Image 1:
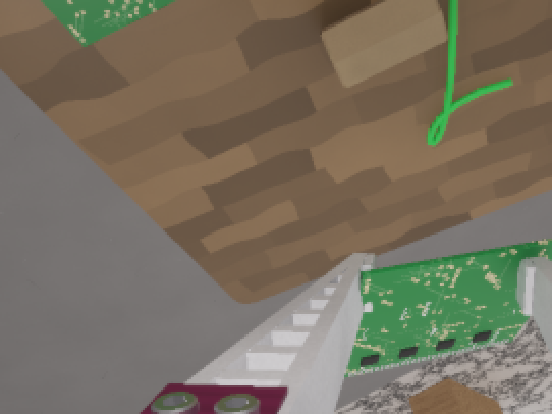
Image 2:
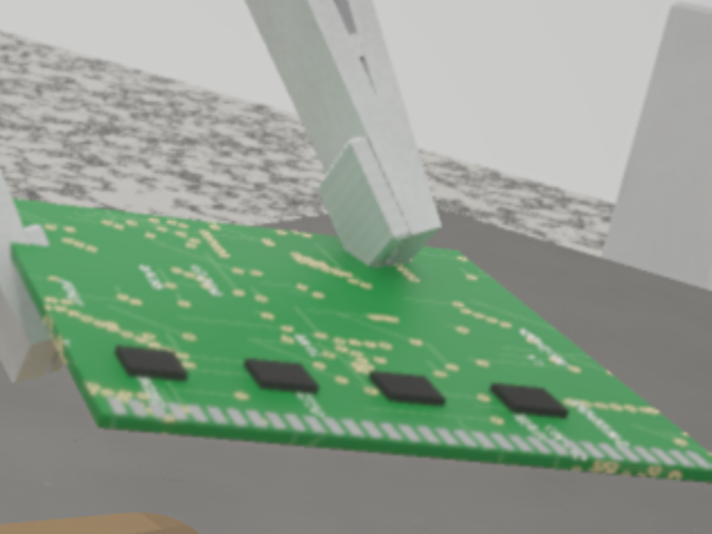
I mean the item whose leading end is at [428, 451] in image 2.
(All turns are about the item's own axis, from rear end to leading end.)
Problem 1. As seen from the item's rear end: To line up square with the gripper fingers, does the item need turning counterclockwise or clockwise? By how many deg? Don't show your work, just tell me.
clockwise, 19°
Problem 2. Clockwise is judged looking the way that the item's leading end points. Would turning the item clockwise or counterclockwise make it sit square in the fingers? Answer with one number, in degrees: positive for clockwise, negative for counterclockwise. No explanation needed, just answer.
19
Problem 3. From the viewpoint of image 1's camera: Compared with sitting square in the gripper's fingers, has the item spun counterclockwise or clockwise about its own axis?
counterclockwise
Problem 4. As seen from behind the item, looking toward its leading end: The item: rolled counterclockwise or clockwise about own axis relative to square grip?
counterclockwise
